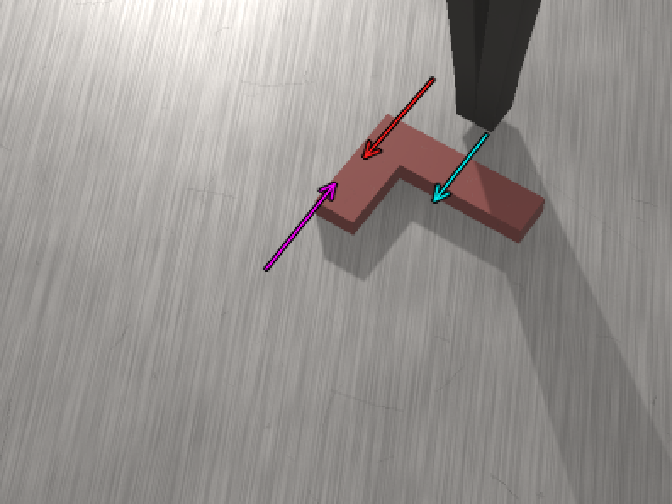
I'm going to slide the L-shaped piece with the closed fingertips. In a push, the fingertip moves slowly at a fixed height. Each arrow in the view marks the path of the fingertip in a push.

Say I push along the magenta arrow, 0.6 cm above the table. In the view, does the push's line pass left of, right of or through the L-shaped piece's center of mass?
Left of it

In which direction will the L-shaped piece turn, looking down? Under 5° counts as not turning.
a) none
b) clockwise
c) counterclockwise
b
